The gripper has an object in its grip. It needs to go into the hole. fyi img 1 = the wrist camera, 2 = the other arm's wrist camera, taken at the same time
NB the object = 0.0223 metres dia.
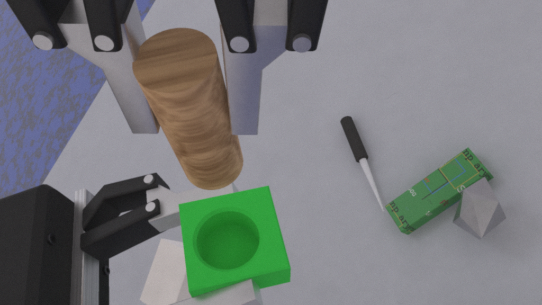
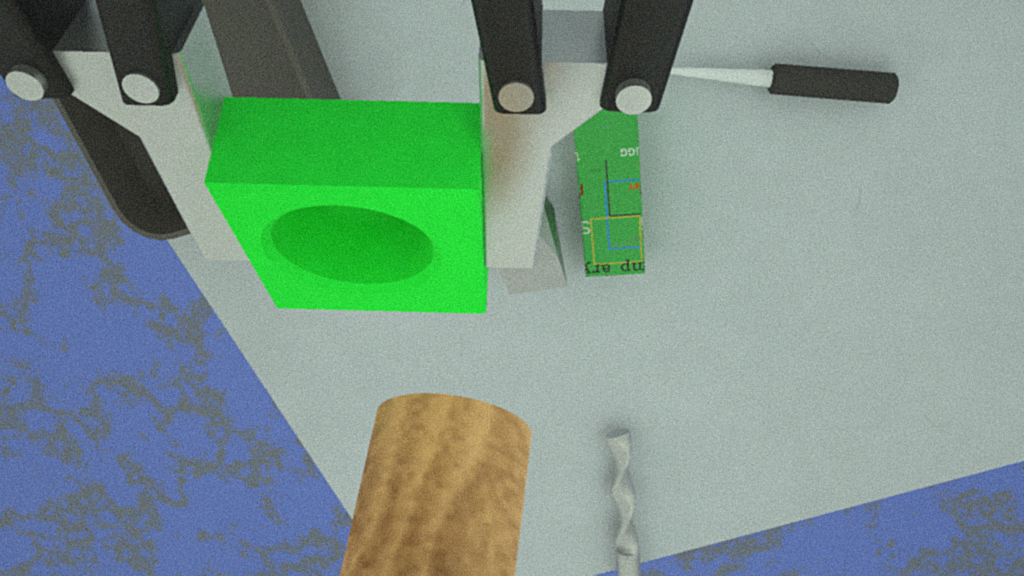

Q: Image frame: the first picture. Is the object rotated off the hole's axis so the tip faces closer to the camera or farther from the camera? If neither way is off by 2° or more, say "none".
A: farther
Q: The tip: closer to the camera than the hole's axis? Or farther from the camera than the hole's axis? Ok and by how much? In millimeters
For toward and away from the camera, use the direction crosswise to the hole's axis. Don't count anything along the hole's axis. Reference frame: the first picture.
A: farther, 17.7 mm
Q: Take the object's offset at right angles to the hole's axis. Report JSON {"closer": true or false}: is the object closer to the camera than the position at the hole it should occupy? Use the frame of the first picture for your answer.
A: {"closer": false}
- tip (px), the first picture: (213, 163)
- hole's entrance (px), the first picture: (227, 237)
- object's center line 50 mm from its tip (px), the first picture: (181, 75)
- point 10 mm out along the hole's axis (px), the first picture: (225, 226)
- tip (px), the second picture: (454, 426)
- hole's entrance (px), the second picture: (352, 254)
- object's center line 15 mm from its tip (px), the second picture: (436, 531)
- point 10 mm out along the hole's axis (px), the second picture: (344, 311)
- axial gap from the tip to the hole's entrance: 27.5 mm
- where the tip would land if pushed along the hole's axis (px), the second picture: (464, 258)
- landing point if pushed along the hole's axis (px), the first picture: (222, 200)
